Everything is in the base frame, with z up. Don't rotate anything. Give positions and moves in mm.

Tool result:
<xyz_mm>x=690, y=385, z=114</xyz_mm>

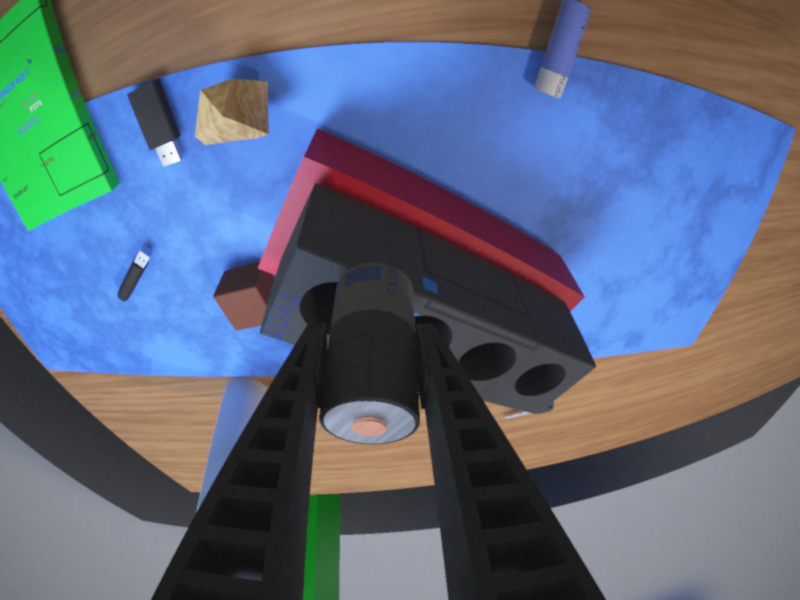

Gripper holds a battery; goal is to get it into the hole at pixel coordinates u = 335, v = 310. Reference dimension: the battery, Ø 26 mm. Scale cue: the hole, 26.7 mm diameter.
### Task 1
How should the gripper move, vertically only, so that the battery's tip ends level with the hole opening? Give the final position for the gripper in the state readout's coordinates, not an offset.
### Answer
x=690, y=385, z=112
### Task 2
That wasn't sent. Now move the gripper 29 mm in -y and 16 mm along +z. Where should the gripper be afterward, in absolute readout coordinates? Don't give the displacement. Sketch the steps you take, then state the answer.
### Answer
Now at x=690, y=385, z=114
Move by x=0, y=-29, z=16
x: 690 + 0 = 690
y: 385 - 29 = 356
z: 114 + 16 = 130
So: x=690, y=356, z=130
